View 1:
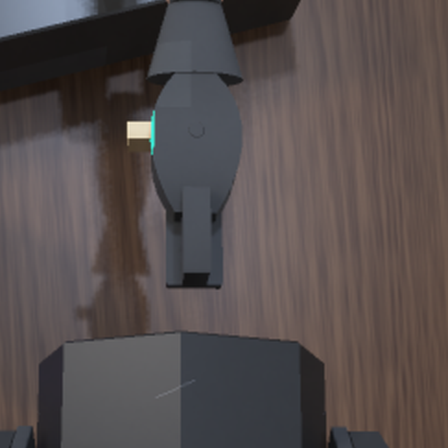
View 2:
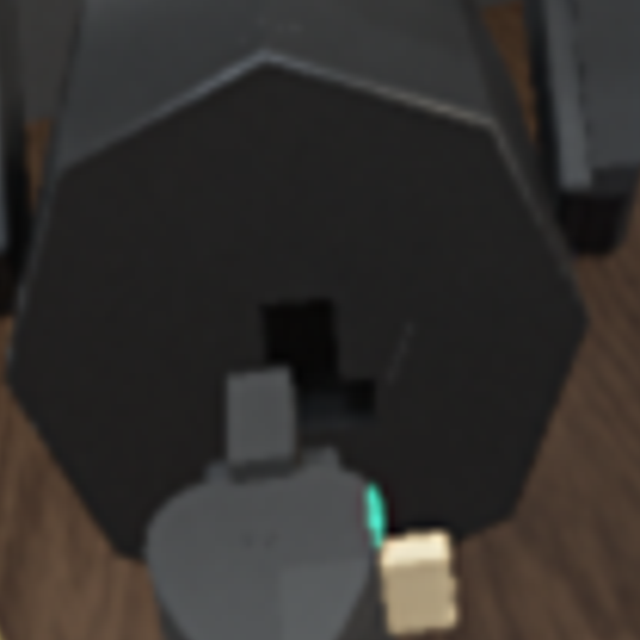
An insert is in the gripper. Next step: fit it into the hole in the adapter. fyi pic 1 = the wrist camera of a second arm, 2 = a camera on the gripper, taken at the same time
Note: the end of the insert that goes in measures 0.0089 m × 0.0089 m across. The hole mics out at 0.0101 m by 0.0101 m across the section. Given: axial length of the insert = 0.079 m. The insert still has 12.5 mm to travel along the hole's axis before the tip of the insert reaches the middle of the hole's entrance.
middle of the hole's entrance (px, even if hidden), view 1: [177, 363]
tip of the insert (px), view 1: [195, 281]
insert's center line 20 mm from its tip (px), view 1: [195, 157]
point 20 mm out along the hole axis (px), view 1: [178, 236]
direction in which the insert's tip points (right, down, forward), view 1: [-0.01, 0.99, -0.15]
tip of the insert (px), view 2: [267, 430]
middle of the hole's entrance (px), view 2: [302, 367]
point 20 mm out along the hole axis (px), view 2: [310, 494]
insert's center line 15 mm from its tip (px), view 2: [270, 536]
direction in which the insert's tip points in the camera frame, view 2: [-0.02, -0.56, 0.83]
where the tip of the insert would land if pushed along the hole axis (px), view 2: [264, 354]
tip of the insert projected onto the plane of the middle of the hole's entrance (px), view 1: [195, 361]
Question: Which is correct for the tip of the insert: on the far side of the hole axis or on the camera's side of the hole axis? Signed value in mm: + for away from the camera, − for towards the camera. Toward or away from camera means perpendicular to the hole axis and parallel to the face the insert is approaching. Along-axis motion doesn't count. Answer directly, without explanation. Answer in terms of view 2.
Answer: -1
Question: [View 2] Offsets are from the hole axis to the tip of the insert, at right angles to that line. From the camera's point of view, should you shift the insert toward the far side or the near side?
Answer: The far side
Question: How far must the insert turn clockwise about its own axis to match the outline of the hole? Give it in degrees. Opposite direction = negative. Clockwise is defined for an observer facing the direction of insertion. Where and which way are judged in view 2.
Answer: +2
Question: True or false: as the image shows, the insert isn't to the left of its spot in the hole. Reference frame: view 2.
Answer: False
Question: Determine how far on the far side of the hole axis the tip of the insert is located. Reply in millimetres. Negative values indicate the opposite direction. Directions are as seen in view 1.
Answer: -1
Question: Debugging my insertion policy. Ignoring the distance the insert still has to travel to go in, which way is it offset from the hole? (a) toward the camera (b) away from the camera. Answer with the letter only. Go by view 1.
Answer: a
